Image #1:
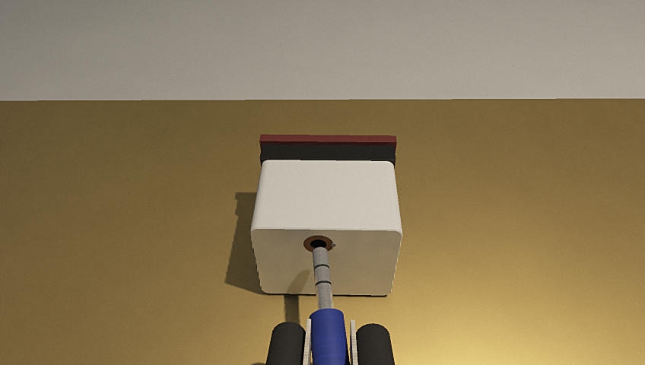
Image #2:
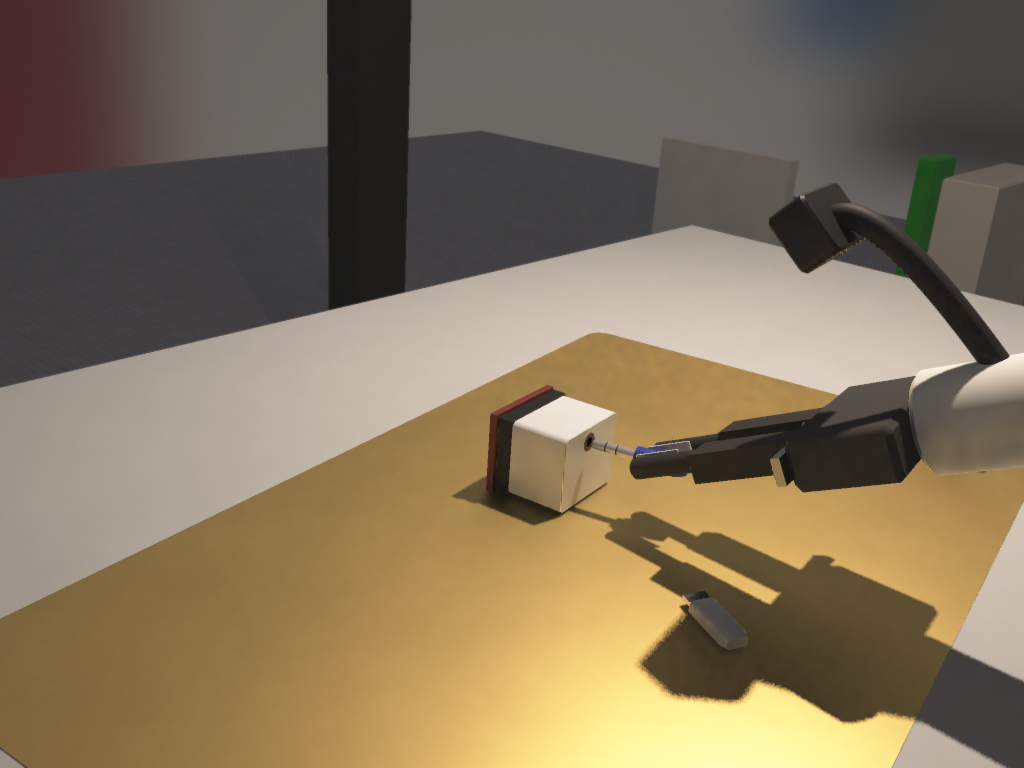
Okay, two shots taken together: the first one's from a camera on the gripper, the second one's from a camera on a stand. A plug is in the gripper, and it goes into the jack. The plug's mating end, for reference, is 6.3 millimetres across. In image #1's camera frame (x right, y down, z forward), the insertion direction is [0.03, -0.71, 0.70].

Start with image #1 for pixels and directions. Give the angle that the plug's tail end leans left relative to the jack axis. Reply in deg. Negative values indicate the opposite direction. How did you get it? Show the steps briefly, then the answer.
Tip at (319, 250)
30 mm back along its center line: (326, 316)
If it were straight, that would be at (317, 316)
The difference has a component of 9.1 px right
At about 2.7 px/mm, that's 9.1 / 2.7 = 3.4 mm
Its tail end leans asin(3.4 / 30) = 7° that way, so its tip points left
=> -7

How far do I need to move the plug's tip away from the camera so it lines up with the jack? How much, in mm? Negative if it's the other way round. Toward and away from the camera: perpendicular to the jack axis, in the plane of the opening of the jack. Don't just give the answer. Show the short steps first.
Image #1: tip at (319, 250), jack at (318, 244)
Image #2: tip at (593, 443), jack at (589, 442)
Let g be the gap along the axis, d the offset away from image #1's camera, and s the offset to the right in image #1
s ≈ 0.6 mm
In image #1 it looks 2.3 mm out along the axis: 0.81 g + 0.59 d = 2.3
In image #2 it looks -0.1 mm across the axis (down is positive): 0.9 d - 0.44 s = -0.1
Solving: g = 2.7 mm, d = 0.2 mm
=> -0.2

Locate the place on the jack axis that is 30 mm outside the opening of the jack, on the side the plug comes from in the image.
(315, 309)

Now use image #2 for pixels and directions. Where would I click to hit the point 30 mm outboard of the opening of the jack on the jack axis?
(630, 456)

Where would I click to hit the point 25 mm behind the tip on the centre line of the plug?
(629, 453)

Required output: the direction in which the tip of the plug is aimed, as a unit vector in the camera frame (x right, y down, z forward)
[-0.87, -0.24, 0.43]

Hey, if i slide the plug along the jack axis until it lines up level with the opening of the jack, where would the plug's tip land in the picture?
(589, 442)

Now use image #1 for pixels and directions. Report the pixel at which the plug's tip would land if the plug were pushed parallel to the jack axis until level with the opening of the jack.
(319, 244)
